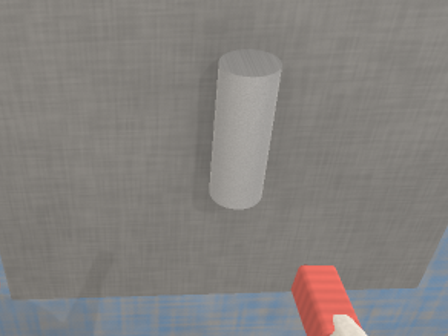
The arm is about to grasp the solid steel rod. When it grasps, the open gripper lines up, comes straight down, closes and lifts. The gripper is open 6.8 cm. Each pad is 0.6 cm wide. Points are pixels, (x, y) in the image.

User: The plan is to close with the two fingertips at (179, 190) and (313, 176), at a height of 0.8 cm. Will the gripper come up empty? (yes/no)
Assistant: no
